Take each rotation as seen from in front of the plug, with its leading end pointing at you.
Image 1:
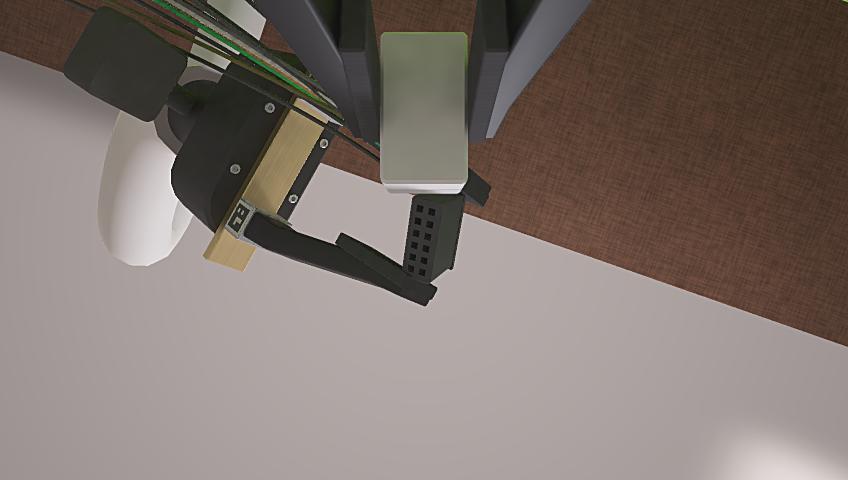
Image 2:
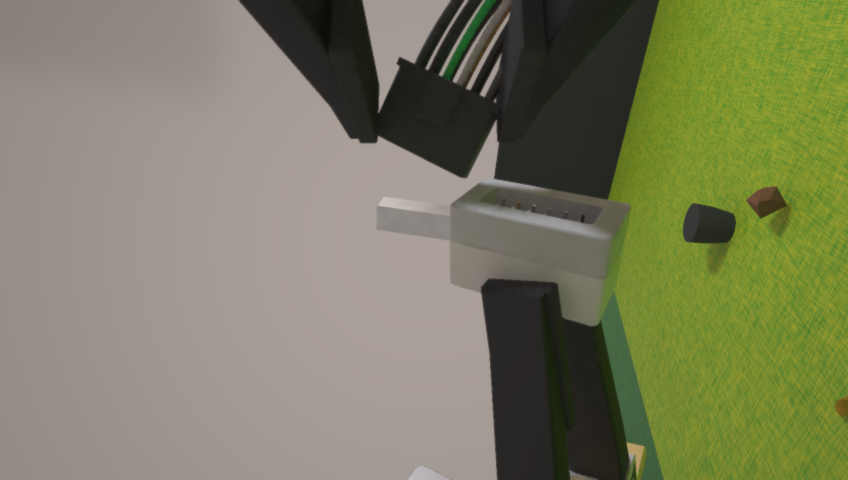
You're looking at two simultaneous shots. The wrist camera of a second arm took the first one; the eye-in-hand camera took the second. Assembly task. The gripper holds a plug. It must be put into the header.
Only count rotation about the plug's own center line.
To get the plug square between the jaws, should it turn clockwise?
yes
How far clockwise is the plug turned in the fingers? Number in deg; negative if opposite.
-12
